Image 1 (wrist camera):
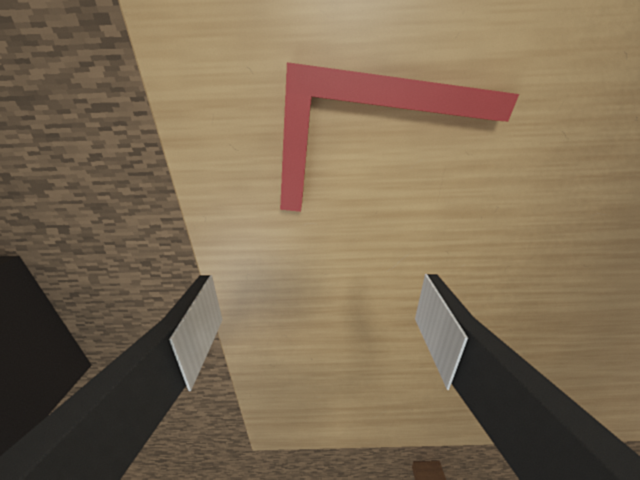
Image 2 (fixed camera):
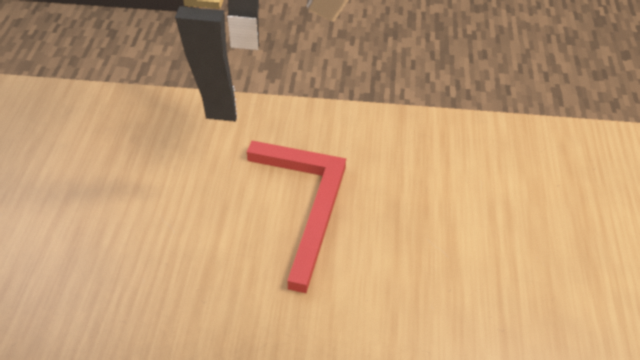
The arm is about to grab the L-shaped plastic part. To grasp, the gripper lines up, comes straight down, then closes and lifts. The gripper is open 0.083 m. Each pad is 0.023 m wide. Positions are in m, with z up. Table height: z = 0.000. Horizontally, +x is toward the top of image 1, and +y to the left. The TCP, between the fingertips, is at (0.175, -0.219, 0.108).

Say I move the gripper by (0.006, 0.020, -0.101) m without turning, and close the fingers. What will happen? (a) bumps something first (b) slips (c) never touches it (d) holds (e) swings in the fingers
d

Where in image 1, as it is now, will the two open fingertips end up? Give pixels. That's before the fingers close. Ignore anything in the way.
(236, 203) and (347, 202)

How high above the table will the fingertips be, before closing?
0.007 m

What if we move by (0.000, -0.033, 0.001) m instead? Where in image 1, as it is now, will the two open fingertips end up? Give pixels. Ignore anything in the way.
(298, 300) and (501, 299)

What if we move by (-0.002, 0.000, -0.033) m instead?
(240, 259) and (397, 258)
